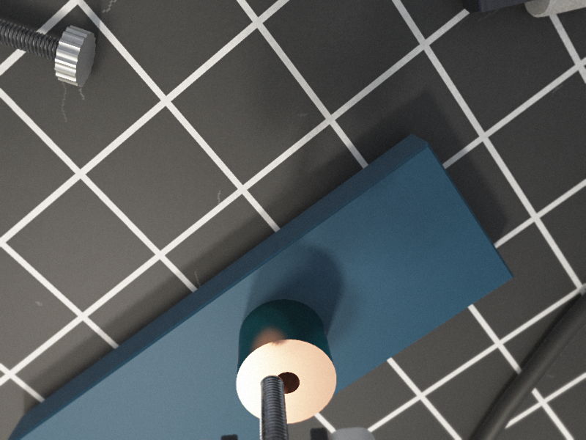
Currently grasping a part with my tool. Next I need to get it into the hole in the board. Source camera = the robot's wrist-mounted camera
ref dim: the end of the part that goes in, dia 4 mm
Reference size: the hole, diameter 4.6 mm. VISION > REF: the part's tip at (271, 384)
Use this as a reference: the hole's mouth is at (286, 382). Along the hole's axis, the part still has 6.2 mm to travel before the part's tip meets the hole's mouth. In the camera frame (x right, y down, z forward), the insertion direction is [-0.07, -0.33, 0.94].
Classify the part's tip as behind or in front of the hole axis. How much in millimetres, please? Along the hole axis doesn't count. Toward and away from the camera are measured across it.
4.6 mm in front
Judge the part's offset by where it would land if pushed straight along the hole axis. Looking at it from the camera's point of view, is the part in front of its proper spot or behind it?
front
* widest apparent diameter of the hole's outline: 26 px
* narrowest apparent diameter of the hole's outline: 22 px
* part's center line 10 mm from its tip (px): (273, 427)
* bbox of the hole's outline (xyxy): [273, 371, 299, 393]
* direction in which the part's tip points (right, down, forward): [-0.07, -0.28, 0.96]
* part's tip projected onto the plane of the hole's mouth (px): (270, 361)
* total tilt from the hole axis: 3 degrees
